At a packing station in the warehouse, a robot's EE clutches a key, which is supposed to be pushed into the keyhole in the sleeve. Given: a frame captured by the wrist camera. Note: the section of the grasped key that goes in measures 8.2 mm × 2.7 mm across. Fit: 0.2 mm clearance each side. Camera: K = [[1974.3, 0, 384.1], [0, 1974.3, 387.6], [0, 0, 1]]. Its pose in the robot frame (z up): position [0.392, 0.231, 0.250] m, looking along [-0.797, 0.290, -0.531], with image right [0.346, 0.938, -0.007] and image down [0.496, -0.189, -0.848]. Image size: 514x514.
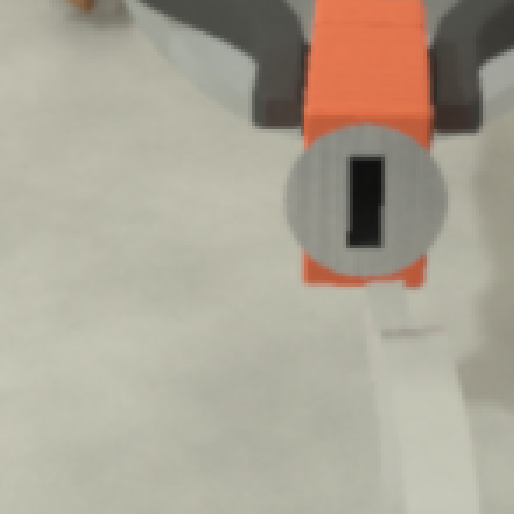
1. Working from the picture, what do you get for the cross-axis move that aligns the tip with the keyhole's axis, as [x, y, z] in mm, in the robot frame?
[-0.4, -1.4, -1.2]

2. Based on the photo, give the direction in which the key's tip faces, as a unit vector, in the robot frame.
[-0.96, 0.28, -0.09]

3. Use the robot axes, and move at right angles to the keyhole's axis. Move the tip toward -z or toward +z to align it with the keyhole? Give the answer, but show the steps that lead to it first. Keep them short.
Move to the right ≈ -1.5 mm, along [0.34, 0.94, -0.01]
Move away from the viewer ≈ 1.2 mm, along [0.07, -0.04, -1.00]
z: -1.5 × -0.01 + 1.2 × -1.0 = -1.2 mm
Final answer: -z

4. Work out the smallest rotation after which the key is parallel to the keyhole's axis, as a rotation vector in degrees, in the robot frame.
[0, 0, -4]

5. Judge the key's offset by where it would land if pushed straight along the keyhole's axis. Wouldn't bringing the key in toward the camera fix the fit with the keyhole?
No

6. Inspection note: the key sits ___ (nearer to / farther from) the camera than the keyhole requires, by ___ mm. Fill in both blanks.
Nearer to, 1.2 mm

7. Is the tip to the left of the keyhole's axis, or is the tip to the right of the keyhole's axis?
Right

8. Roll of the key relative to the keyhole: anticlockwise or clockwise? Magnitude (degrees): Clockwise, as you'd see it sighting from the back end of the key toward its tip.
4 deg anticlockwise

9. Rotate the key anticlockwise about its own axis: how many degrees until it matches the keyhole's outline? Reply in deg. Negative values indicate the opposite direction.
-4

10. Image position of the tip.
[383, 315]

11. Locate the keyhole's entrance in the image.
[365, 202]

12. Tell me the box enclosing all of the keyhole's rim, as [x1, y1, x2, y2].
[346, 154, 385, 248]

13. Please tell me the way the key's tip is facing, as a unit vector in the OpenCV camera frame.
[-0.07, -0.45, 0.89]

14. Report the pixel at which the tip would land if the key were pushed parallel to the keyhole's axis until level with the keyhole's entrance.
[383, 189]
